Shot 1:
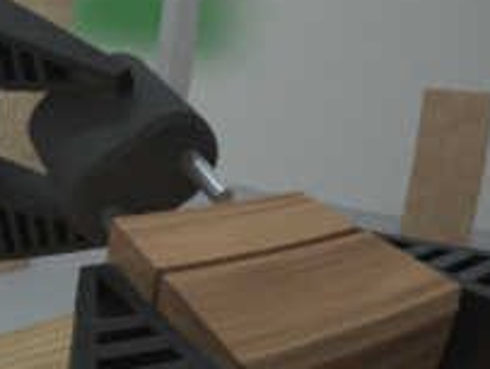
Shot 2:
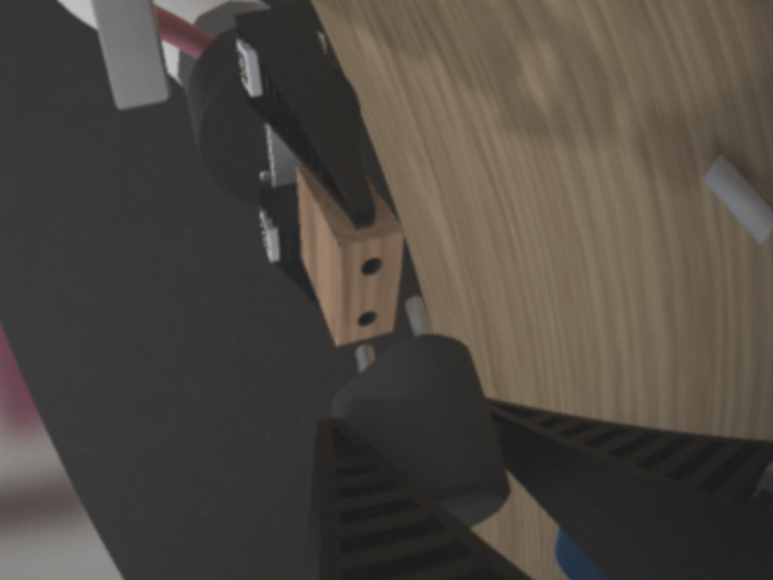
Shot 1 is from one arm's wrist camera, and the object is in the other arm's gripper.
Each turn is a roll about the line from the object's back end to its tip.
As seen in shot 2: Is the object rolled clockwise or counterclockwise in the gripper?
Clockwise
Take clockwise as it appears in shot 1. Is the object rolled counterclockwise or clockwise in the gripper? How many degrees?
Counterclockwise, 22°
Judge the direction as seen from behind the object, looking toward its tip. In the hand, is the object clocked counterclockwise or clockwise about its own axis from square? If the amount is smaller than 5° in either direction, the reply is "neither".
Clockwise
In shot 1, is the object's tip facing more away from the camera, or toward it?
Toward
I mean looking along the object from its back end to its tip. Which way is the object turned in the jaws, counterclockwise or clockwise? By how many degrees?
Clockwise, 22°
